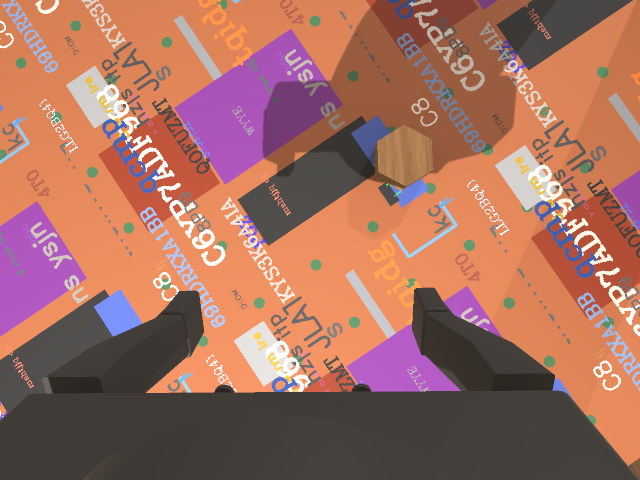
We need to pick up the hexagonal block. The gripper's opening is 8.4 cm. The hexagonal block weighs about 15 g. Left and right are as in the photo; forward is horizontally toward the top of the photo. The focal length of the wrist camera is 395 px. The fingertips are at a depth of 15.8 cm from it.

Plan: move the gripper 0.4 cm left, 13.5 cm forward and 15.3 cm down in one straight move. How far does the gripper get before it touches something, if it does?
About 15.2 cm

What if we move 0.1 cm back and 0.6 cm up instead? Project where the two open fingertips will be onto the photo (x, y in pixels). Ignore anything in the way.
(196, 317) and (415, 315)

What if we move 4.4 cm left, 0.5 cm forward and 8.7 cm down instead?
(178, 281) and (312, 279)
